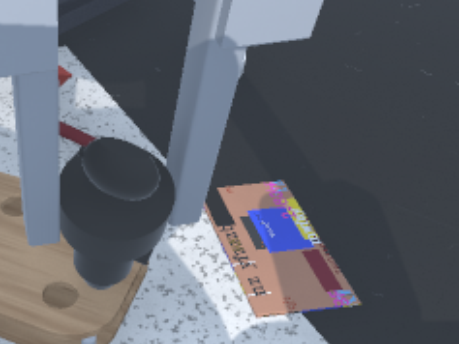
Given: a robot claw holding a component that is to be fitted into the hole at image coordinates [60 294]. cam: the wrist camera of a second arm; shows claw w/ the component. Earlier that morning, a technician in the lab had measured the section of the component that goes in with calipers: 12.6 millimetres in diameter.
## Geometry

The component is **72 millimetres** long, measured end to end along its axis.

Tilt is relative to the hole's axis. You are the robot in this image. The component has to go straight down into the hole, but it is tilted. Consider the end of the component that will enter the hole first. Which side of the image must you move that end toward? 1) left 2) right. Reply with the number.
2
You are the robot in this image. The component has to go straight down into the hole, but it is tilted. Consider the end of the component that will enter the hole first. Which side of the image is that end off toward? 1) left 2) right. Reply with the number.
1
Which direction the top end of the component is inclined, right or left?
It is inclined to the right.
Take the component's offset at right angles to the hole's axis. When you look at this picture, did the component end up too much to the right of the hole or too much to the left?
right
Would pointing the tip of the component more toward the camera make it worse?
No
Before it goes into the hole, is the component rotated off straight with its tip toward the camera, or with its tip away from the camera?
It's rotated with its tip away from the camera.
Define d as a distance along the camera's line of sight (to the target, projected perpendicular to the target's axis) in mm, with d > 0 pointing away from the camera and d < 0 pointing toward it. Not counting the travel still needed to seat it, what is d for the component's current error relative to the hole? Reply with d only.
5.4
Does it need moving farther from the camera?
No.
